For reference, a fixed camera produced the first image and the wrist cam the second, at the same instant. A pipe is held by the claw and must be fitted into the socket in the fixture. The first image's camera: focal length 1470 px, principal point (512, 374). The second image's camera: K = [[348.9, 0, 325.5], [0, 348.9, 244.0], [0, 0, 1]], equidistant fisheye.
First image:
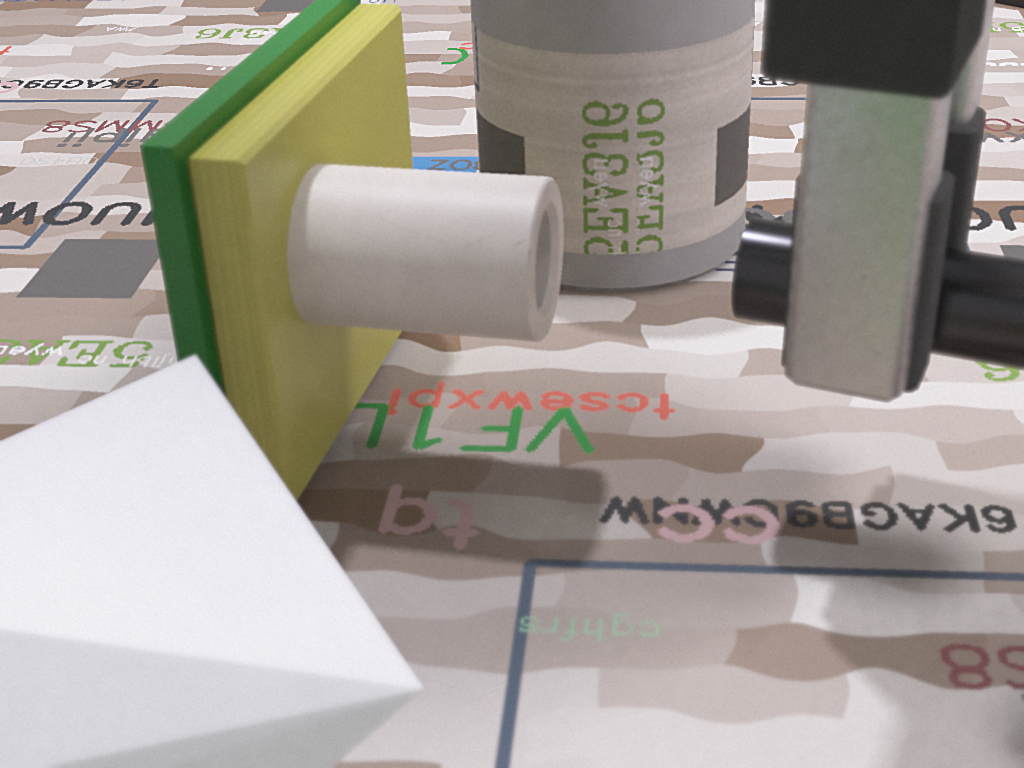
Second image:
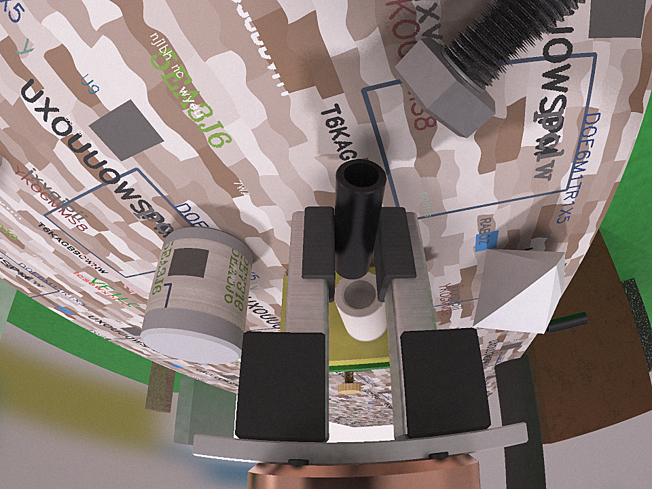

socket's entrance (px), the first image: (547, 260)
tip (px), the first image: (746, 268)
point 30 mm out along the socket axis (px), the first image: (743, 273)
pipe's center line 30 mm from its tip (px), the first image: (951, 302)
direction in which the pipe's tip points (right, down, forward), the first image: [-0.91, -0.19, 0.37]
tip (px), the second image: (351, 263)
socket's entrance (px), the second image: (359, 293)
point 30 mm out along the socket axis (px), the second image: (351, 262)
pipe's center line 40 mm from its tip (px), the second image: (359, 196)
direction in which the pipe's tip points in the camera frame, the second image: [0.00, 0.57, 0.82]
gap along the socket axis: 30.5 mm
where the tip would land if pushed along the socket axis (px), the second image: (359, 295)
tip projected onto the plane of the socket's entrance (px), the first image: (547, 254)
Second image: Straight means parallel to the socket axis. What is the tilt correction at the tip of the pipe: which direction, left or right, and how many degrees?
Right, 11°
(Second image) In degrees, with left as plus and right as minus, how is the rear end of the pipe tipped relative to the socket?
-11°
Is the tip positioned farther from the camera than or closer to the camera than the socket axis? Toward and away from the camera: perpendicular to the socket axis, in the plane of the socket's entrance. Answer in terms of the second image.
closer
